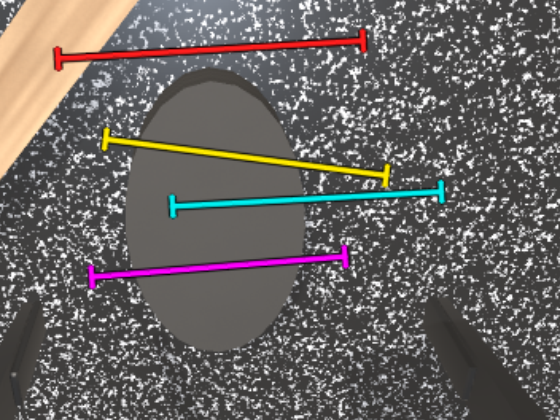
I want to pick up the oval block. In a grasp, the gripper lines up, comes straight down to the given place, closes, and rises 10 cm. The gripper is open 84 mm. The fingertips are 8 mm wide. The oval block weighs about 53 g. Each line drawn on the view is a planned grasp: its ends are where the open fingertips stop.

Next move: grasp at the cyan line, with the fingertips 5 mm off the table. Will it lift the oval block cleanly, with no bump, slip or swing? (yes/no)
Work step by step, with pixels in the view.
Open fingertips: [172, 206] and [441, 191]
Way in: a finger hits the oval block at [172, 231].
Answer: no
